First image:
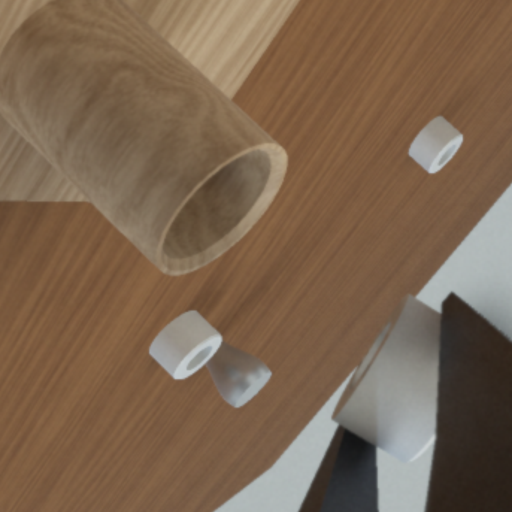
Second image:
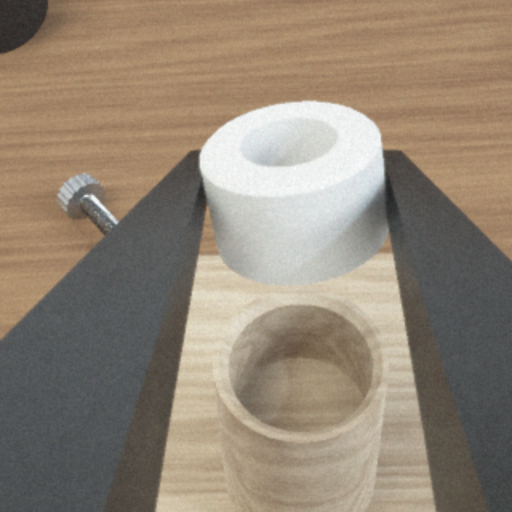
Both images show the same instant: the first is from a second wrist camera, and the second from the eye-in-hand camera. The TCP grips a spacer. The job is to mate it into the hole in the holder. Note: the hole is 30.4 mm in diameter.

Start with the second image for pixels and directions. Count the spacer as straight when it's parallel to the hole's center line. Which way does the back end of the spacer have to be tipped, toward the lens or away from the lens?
Toward the lens

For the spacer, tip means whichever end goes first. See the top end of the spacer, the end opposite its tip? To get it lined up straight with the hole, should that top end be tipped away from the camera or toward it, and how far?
Toward the camera, 15 degrees.

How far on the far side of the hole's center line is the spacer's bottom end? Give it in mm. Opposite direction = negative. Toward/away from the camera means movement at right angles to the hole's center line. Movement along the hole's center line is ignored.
-2.6

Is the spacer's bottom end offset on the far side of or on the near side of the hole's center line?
Near side

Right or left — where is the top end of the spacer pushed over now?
It is pushed over to the left.
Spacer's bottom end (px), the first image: [369, 355]
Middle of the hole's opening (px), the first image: [225, 211]
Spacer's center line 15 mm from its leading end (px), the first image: [432, 393]
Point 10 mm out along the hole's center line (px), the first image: [258, 242]
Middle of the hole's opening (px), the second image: [300, 359]
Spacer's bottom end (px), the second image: [302, 230]
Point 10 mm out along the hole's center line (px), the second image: [301, 331]
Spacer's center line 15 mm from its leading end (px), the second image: [291, 155]
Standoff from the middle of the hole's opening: 44.1 mm
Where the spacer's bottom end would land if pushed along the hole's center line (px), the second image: [301, 370]
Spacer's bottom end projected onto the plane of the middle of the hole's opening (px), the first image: [218, 211]

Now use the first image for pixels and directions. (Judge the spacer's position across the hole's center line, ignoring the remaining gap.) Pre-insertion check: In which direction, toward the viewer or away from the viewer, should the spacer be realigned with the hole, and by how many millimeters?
Away from the viewer, 2.4 mm

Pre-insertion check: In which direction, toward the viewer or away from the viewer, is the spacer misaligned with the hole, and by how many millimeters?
Toward the viewer, 2.4 mm

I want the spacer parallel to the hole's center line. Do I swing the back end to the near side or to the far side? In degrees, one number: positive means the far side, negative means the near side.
-11
